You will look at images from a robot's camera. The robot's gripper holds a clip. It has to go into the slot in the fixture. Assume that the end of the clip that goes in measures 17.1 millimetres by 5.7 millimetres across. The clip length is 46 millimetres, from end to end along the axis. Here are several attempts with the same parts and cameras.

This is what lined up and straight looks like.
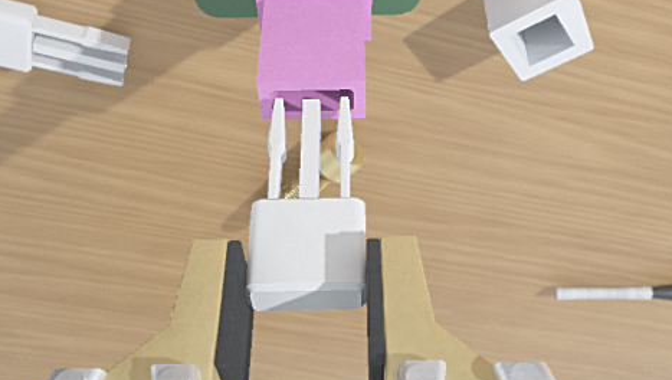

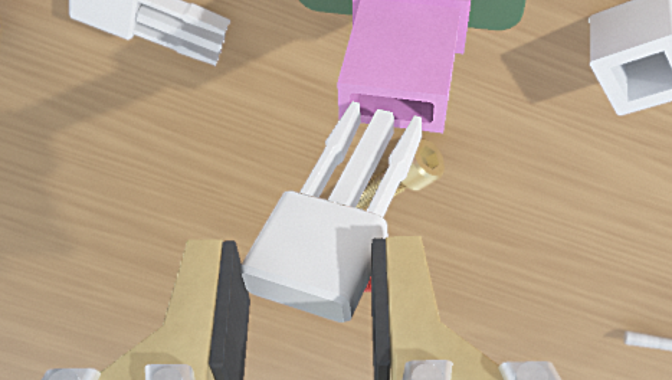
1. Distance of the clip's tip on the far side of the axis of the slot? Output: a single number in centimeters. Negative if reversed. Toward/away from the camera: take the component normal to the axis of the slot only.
0.16

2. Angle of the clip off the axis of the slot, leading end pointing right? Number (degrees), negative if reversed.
12

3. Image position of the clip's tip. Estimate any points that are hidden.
(386, 119)

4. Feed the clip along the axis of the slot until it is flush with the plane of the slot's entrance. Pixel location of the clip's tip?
(387, 113)

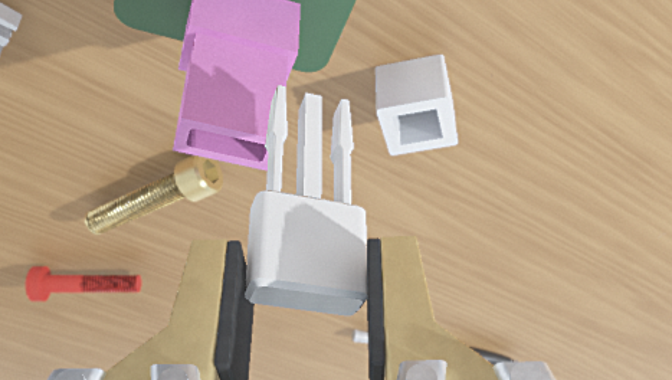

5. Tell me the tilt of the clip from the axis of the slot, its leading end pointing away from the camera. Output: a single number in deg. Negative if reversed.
-2

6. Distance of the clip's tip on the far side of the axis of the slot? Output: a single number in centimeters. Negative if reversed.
-1.67

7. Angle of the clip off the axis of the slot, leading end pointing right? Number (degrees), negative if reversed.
-1

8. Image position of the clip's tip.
(310, 101)

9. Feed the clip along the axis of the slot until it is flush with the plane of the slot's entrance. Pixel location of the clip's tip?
(310, 100)

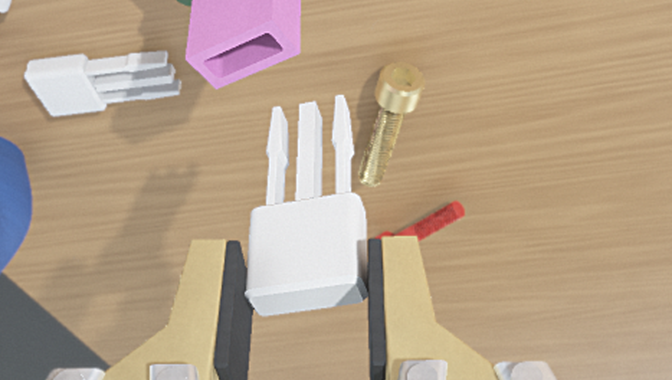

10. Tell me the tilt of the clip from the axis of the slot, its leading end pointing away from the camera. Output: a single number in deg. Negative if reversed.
4

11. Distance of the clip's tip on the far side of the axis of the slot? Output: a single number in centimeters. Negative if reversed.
0.16

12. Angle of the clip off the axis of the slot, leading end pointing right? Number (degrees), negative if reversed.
2

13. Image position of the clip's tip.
(311, 110)

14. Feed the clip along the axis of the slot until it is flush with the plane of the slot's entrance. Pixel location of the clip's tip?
(310, 64)

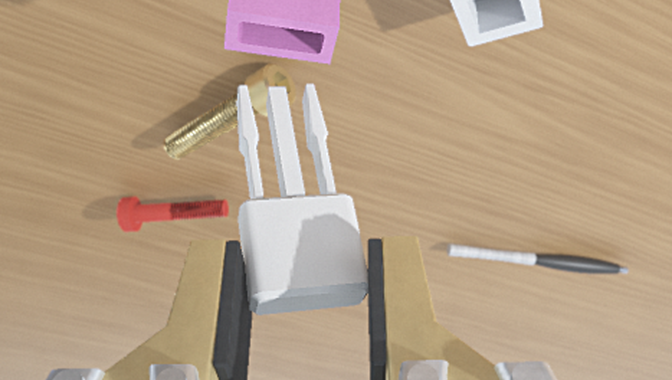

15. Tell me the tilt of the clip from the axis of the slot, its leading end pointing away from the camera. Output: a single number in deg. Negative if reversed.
-1

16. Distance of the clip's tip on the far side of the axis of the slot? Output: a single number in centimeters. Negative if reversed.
0.53

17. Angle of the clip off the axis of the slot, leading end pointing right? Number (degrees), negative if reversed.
-11

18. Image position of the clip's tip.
(275, 94)

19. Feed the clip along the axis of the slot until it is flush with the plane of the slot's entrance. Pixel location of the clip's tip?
(278, 55)

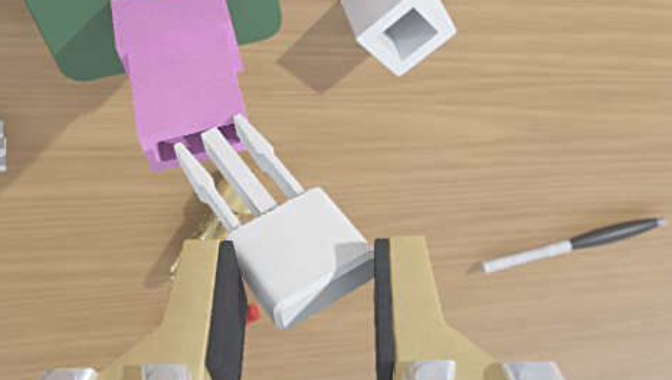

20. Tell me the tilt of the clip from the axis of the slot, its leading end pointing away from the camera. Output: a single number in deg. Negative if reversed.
3

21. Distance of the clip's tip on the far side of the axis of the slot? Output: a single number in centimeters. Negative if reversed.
-0.33

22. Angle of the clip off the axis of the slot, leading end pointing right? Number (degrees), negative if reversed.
-19

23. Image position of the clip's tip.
(209, 138)

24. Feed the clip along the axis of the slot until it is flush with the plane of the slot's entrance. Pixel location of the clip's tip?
(208, 129)

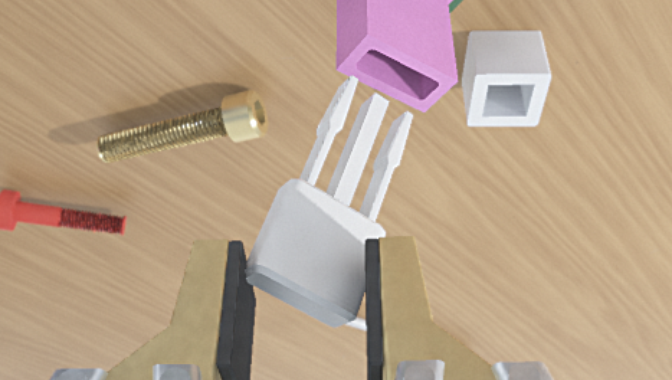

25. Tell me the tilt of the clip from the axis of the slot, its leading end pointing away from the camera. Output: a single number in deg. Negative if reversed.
-4

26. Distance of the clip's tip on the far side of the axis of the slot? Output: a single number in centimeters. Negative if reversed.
0.36

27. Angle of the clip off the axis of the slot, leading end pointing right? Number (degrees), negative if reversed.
19

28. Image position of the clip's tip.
(375, 101)

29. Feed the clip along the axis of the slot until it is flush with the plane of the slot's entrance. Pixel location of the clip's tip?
(375, 89)

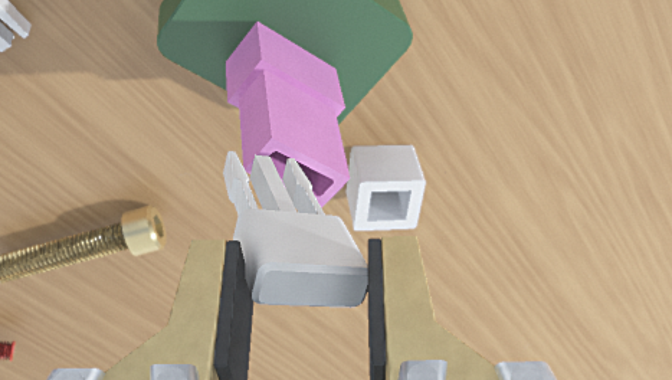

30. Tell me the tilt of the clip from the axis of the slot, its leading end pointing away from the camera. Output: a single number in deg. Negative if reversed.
11

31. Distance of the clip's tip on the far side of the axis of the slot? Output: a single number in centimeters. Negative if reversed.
-0.64

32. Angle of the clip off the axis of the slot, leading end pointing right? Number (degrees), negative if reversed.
-10

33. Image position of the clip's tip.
(259, 166)

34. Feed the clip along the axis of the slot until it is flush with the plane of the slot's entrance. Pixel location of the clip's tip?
(258, 157)
